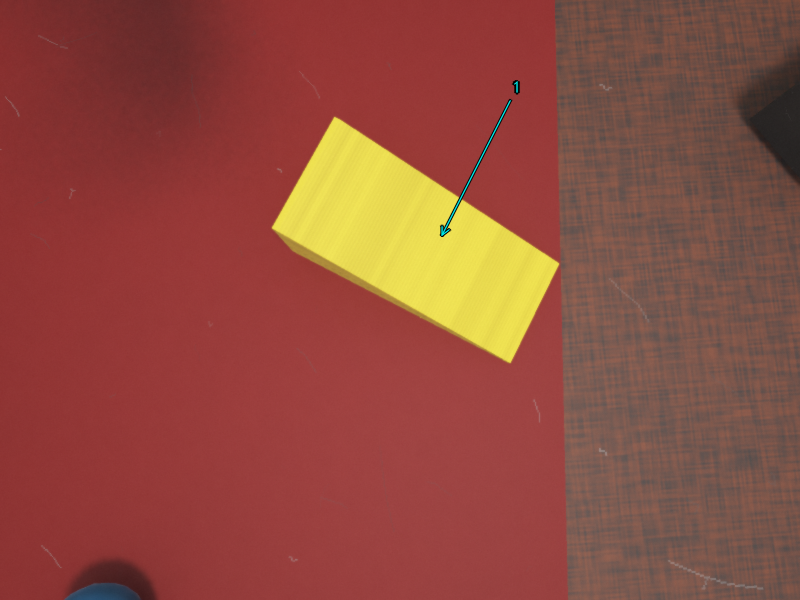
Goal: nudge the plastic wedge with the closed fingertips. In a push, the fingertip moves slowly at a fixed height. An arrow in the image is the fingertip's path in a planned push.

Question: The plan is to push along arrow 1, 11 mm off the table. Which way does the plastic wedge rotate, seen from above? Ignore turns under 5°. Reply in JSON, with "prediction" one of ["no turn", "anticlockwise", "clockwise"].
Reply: {"prediction": "clockwise"}
